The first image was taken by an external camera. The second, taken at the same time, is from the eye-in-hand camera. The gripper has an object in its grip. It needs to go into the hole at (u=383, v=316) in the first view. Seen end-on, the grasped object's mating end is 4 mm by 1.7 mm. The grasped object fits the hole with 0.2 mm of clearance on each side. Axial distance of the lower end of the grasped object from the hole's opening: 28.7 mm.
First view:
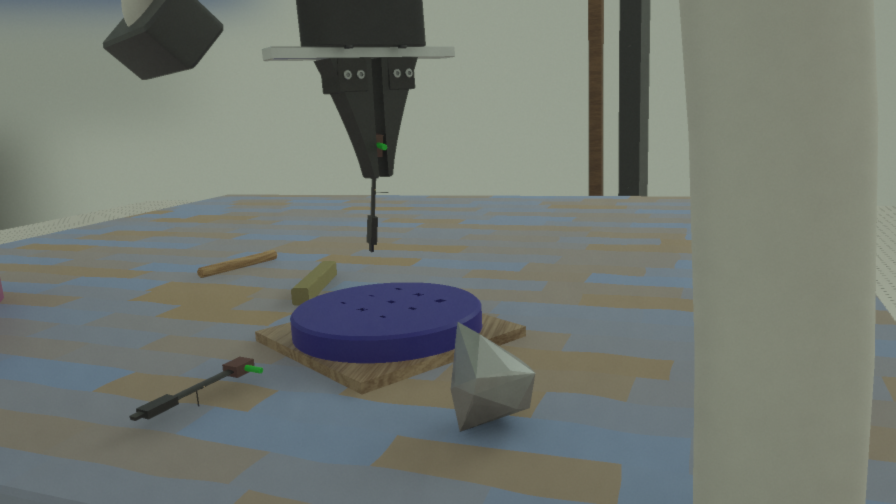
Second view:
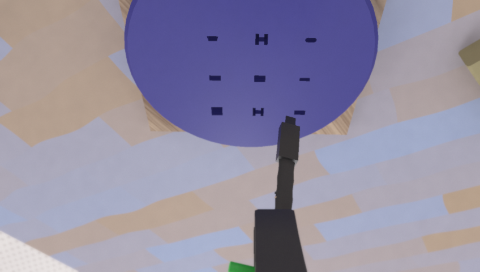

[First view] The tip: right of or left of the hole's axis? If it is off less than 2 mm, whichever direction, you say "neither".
left
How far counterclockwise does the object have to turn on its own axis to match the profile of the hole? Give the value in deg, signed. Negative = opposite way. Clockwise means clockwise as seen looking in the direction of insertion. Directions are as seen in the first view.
13
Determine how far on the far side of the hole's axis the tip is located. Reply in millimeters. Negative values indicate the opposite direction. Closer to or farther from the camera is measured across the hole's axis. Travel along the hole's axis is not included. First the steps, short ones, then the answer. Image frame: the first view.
The first view: tip at (371,251), hole at (383,316)
The second view: tip at (290,118), hole at (212,38)
Let g be the gap along the axis, d the offset away from the first view's camera, and s the offset to the right in the first view
s ≈ -3.8 mm
In the first view it looks 37.5 mm out along the axis: 0.96 g + 0.29 d = 37.5
In the second view it looks 33.2 mm across the axis (right is positive): 0.91 d - 0.4 s = 33.2
Solving: g = 28.5 mm, d = 34.8 mm
Answer: 34.8
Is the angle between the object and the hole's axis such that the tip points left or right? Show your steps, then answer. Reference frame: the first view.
Tip at (371,251)
30 mm back along its center line: (373,199)
If it were straight, that would be at (367,199)
The difference has a component of 5.4 px right
At about 1.79 px/mm, that's 5.4 / 1.79 = 3.0 mm
Its back end leans asin(3.0 / 30) = 6° that way, so its tip points left
Answer: left
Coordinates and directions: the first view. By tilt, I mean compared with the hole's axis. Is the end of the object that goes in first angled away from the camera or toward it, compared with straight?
away
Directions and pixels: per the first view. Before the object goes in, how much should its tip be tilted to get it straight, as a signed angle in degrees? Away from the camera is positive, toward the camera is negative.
-4°
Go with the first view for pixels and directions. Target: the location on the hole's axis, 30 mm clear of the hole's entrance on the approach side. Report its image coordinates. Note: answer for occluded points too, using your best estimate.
(379,261)
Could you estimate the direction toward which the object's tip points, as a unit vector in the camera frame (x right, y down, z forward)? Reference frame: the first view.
[-0.06, 0.96, 0.27]
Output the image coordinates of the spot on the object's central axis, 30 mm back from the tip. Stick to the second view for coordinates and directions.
(285,183)
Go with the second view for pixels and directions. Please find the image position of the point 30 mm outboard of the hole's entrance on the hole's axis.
(205,85)
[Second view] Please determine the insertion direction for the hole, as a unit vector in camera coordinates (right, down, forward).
[0.03, -0.72, 0.69]
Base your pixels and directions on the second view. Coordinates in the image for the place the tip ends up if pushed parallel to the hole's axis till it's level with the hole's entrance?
(285,72)
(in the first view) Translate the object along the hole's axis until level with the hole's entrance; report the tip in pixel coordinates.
(374,299)
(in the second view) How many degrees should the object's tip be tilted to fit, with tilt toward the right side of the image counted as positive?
-7°
